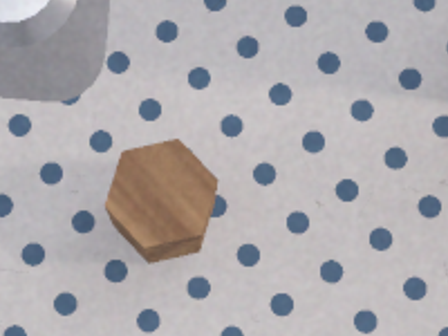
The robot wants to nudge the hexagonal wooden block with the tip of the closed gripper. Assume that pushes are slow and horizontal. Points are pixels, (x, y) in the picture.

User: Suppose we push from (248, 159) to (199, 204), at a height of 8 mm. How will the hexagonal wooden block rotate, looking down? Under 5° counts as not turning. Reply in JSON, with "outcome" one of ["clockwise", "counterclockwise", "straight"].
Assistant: {"outcome": "clockwise"}
